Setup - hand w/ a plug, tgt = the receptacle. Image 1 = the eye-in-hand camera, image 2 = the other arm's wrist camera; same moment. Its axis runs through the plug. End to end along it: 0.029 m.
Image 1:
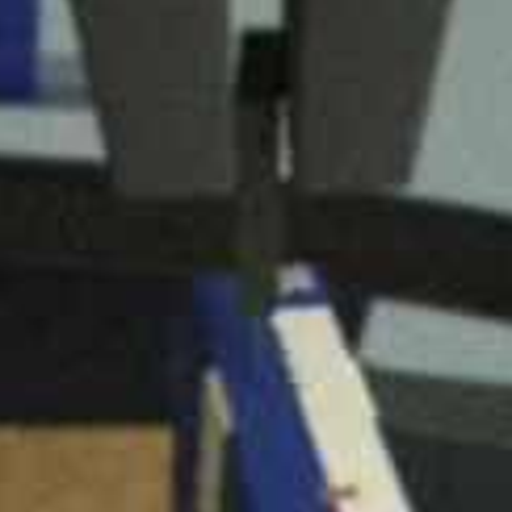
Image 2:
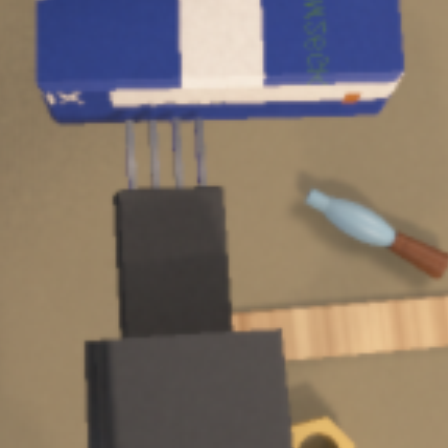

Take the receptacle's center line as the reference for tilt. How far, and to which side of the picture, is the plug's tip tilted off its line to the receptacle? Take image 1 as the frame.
4° to the right
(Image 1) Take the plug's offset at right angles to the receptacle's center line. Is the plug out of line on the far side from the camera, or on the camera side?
On the far side from the camera, 1.2 mm.
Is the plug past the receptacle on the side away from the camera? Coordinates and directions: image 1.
Yes
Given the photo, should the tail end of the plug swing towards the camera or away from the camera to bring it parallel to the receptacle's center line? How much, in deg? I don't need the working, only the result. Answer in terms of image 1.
Away, 3°
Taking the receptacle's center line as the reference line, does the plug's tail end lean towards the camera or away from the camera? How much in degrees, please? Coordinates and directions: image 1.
Towards, 3°
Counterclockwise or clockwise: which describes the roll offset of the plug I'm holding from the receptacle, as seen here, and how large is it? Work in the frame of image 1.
Clockwise, 14°.
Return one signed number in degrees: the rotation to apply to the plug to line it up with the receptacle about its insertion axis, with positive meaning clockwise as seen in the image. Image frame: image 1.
-14
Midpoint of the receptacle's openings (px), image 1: [286, 359]
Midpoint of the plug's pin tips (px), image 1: [259, 340]
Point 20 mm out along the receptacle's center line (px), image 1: [306, 173]
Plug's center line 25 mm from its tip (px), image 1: [258, 106]
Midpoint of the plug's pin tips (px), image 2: [163, 119]
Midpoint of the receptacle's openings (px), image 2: [181, 104]
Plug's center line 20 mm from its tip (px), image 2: [175, 310]
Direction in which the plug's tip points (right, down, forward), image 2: [-0.06, -0.98, 0.16]
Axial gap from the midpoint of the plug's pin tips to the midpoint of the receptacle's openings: 1.0 mm
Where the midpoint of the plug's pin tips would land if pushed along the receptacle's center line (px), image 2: [163, 110]
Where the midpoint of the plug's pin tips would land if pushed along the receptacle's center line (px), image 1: [258, 348]
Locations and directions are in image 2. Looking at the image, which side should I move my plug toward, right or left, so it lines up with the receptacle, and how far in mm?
Right, 1.9 mm
